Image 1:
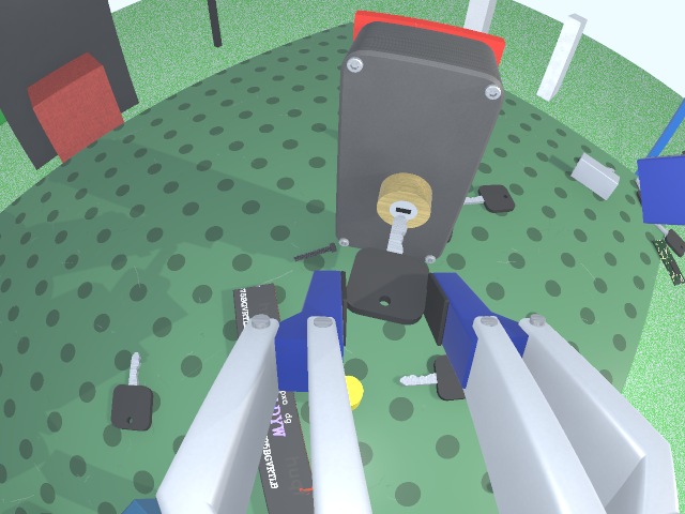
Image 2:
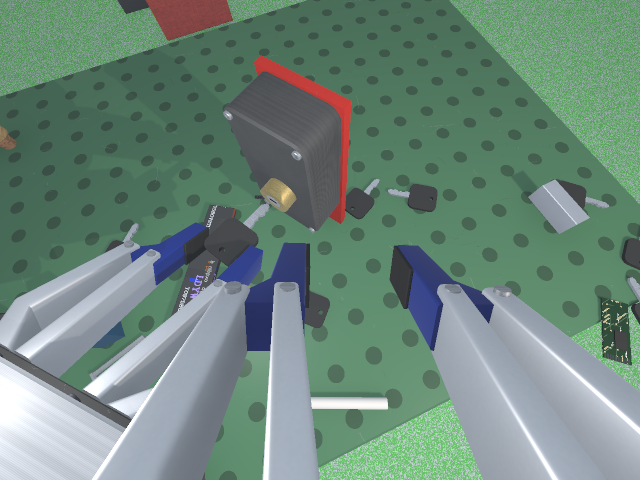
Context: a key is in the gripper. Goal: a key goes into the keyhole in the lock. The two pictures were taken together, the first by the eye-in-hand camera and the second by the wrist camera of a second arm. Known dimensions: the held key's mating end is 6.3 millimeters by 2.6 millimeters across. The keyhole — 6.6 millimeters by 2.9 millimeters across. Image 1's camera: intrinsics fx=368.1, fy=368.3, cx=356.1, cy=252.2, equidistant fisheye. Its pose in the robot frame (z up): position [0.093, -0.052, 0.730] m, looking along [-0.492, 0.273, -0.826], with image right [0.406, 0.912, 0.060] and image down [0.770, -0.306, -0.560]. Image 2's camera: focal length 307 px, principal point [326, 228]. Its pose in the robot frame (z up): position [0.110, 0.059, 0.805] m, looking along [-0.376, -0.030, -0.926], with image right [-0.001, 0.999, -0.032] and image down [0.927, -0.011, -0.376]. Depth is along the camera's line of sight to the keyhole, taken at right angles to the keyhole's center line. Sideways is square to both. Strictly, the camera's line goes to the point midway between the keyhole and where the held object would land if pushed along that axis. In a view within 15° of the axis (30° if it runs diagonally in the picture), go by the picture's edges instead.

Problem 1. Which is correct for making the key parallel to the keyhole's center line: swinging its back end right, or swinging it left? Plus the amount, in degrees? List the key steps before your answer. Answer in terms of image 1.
Tip at [401, 217]
30 mm back along its center line: [390, 272]
If it were straight, that would be at [391, 277]
The difference has a component of 2.0 px left
At about 2.7 px/mm, that's 2.0 / 2.7 = 0.7 mm
Its back end leans asin(0.7 / 30) = 1° that way, so its tip points right
=> Right, 1 deg
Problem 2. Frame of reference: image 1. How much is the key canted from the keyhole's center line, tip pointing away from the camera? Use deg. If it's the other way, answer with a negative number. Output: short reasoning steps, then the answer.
Tip at [401, 217]
30 mm back along its center line: [390, 272]
If it were straight, that would be at [391, 277]
The difference has a component of 4.7 px towards the camera
At about 1.42 px/mm, that's 4.7 / 1.42 = 3.3 mm
Its back end leans asin(3.3 / 30) = 6° that way, so its tip points away from the camera
=> 6
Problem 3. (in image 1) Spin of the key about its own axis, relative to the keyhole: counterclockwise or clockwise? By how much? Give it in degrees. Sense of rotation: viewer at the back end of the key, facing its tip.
0 deg
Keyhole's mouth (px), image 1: [403, 210]
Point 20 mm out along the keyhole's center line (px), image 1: [397, 247]
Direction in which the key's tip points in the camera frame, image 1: [0.21, -0.73, 0.64]
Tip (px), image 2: [268, 205]
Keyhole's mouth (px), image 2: [273, 201]
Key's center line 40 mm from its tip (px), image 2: [227, 246]
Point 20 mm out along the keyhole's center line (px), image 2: [255, 222]
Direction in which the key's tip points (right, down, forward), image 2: [0.60, -0.70, 0.38]
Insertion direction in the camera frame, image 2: [0.57, -0.77, 0.29]
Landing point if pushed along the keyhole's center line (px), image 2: [272, 200]
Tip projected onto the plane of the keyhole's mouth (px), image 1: [402, 208]
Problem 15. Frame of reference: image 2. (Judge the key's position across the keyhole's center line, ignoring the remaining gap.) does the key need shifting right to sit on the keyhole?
yes
